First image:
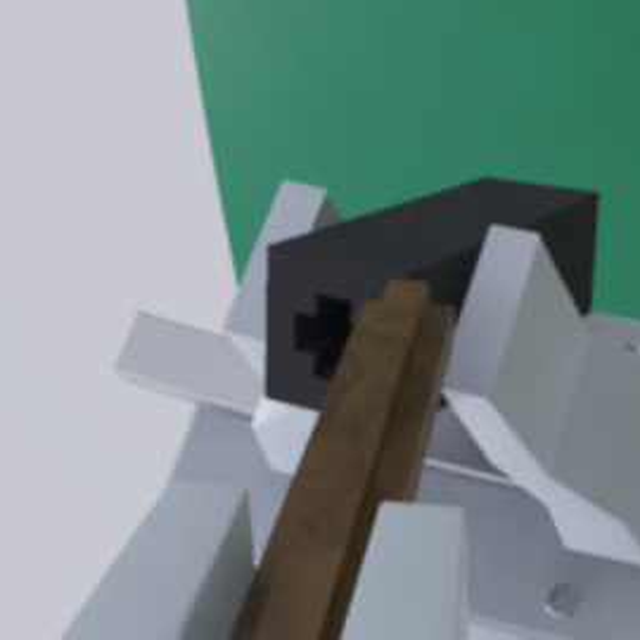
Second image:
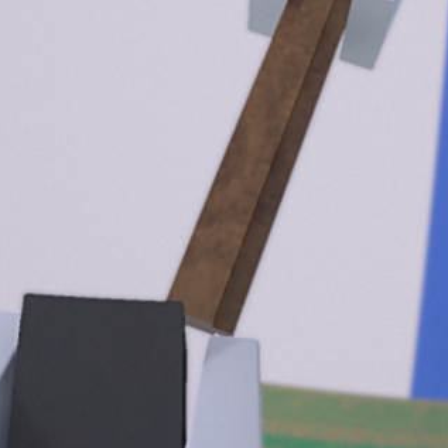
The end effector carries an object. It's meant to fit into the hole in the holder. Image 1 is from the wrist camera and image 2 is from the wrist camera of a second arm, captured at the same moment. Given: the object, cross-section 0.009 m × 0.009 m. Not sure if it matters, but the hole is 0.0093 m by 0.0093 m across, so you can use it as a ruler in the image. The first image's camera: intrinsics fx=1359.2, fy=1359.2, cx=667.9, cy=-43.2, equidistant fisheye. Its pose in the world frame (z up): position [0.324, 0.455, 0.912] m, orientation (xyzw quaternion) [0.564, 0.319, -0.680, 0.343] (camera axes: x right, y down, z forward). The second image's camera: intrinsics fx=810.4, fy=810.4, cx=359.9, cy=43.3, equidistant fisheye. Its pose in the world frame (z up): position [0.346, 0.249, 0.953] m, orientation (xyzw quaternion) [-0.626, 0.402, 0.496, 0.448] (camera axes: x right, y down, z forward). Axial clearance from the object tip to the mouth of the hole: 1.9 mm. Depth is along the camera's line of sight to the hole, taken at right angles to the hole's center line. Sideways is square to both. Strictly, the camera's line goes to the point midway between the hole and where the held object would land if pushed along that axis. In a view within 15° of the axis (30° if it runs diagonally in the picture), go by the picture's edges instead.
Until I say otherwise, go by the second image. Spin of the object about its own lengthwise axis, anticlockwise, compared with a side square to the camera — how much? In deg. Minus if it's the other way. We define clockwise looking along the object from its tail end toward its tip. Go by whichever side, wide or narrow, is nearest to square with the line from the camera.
-6
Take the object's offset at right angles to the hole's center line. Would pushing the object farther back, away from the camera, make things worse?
Yes
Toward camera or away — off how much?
3.6 mm away from the camera.
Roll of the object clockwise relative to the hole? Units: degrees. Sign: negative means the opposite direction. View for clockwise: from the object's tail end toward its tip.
0
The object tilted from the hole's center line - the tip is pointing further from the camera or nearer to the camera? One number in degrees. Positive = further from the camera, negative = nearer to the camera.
12
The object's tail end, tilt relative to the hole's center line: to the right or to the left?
Right
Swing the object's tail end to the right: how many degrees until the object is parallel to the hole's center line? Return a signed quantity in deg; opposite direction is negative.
-19
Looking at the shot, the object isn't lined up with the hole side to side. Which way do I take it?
Left
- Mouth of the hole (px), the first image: (332, 339)
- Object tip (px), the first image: (409, 321)
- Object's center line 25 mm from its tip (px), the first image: (368, 447)
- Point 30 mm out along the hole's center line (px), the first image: (159, 416)
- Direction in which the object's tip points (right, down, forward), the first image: [-0.04, -0.18, 0.98]
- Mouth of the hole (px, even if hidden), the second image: (111, 323)
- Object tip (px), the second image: (197, 324)
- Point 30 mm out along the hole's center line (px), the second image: (129, 113)
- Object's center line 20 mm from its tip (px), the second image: (251, 182)
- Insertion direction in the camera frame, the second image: [0.08, 0.77, -0.63]
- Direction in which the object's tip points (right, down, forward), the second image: [-0.28, 0.81, -0.52]
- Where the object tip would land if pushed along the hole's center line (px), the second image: (197, 339)
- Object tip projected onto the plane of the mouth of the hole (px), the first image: (418, 317)
